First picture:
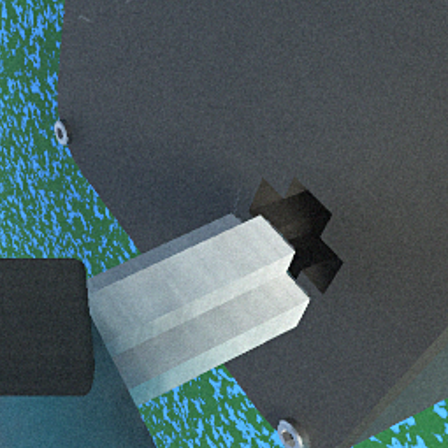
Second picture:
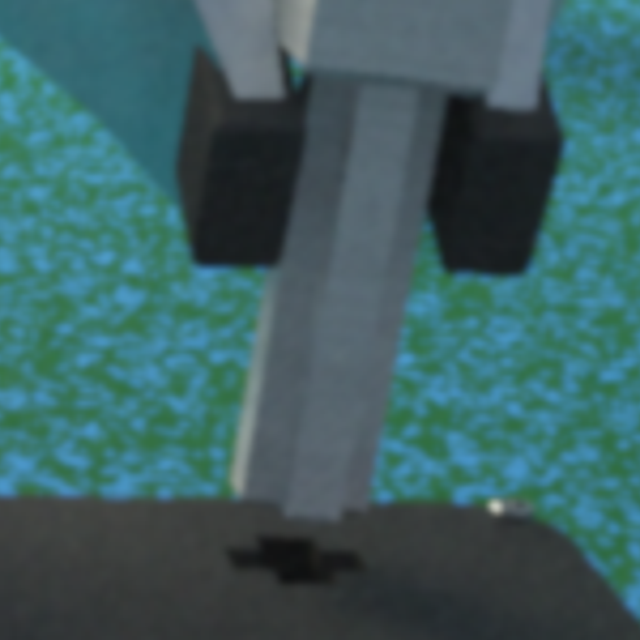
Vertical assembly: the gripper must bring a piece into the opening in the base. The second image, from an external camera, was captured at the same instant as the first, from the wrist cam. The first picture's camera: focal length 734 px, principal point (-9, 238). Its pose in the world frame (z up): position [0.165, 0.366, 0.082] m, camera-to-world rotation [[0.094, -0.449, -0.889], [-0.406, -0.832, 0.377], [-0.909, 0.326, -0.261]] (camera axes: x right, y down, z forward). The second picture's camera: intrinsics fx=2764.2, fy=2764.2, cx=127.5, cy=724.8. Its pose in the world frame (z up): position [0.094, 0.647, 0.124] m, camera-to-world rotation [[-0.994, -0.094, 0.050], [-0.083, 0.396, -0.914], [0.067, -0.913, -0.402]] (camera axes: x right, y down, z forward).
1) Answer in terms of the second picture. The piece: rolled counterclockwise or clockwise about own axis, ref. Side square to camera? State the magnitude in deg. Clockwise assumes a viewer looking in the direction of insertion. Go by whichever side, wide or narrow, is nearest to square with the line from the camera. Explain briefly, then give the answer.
Across its tip, its midline runs from (242, 499) to (351, 510)
Square to the camera, that would run from (241, 494) to (352, 514)
So it's rolled about 15° counterclockwise
=> 15° counterclockwise
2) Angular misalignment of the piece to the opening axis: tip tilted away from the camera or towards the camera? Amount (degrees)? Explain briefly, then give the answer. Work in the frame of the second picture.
If it were straight, the piece would be seen about 71° from end-on
It's seen about 73° from end-on
Its rear end leans 73 - 71 = 2° away from the camera, so its tip points towards the camera
=> 2° towards
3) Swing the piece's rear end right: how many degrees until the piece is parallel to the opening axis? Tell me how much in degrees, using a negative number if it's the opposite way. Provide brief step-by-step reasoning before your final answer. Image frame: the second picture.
Tip at (297, 504)
50 mm back along its center line: (388, 3)
If it were straight, that would be at (345, 0)
The difference has a component of 42.5 px right
At about 10.66 px/mm, that's 42.5 / 10.66 = 4.0 mm
Its rear end leans asin(4.0 / 50) = 5° that way, so its tip points left
=> -5
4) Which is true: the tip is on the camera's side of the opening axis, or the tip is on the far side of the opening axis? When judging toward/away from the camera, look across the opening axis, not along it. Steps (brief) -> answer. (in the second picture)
The second picture: tip at (297, 504), opening at (296, 560)
The first picture: tip at (270, 265), opening at (292, 235)
Let g be the gap along the axis, d the offset away from the second picture's camera, and s the offset to the right in the second picture
s ≈ -0.5 mm
In the second picture it looks 5.6 mm out along the axis: 0.94 g + 0.34 d = 5.6
In the first picture it looks 2.2 mm across the axis (down is positive): 0.97 d + 0.24 s = 2.2
Solving: g = 5.1 mm, d = 2.4 mm
=> Far side
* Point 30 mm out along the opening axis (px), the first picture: (63, 327)
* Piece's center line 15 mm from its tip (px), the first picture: (155, 320)
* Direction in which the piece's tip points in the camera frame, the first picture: [0.90, -0.39, 0.20]
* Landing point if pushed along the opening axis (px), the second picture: (292, 551)
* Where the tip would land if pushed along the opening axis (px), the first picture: (306, 250)
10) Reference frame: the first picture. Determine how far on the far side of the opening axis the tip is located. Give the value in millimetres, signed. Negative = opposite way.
-1.0
